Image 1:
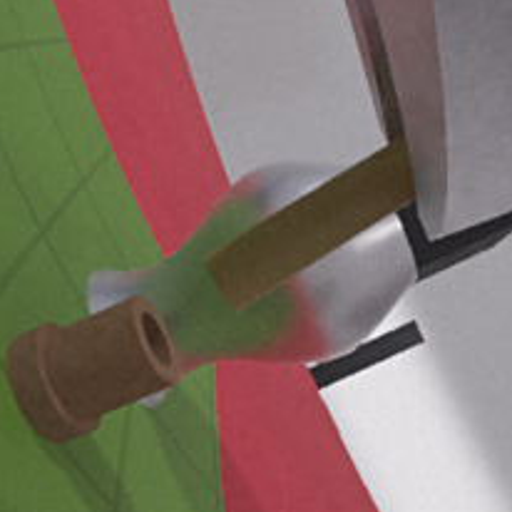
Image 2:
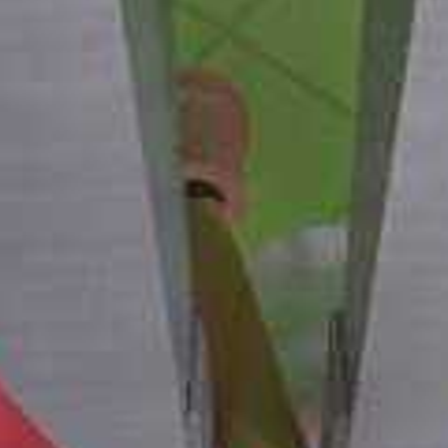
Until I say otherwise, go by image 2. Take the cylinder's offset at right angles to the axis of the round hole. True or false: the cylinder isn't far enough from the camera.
True

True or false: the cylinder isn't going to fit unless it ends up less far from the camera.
False

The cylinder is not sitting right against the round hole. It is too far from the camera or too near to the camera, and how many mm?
Too near to the camera, by 9 mm.

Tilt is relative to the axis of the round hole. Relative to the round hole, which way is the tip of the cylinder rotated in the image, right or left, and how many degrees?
Left, 10 degrees

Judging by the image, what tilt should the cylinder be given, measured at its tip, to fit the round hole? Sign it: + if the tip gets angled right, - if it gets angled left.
10°
